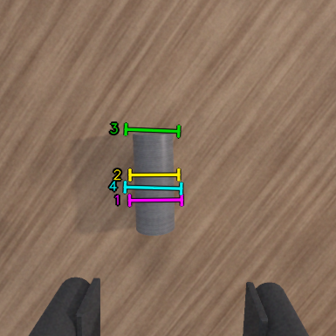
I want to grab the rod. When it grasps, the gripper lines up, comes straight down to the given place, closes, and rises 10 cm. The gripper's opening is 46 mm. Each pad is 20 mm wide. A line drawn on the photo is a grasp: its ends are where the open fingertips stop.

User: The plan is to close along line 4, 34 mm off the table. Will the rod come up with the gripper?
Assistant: No
